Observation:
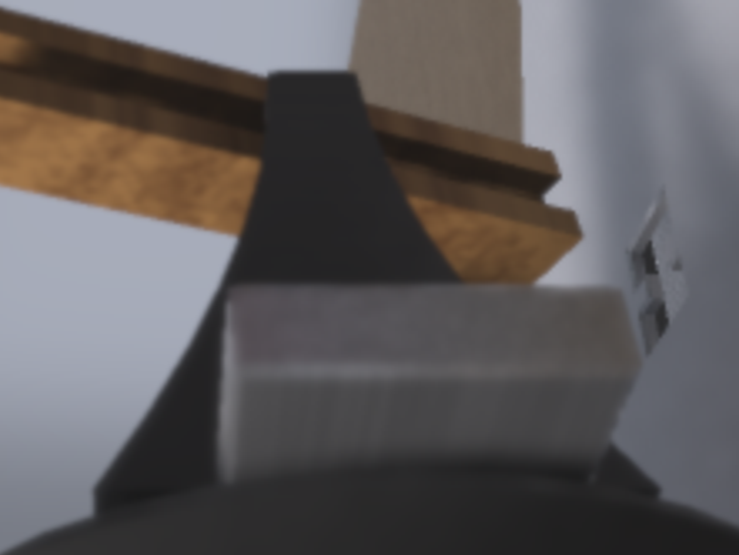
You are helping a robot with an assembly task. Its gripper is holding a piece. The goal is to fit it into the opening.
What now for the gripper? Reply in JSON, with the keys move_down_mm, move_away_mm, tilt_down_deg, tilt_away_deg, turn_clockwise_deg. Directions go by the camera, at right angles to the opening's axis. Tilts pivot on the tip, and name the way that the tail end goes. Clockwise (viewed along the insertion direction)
{"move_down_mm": 4.1, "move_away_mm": 1.1, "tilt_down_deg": 8, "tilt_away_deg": 22, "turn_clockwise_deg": 5}
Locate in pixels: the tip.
(541, 225)
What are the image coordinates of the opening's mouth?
(655, 271)
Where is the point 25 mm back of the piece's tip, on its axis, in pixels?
(344, 178)
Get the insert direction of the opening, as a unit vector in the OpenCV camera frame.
[1.00, 0.07, 0.01]
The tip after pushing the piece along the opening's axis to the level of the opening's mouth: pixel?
(659, 233)
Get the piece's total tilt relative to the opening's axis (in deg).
23
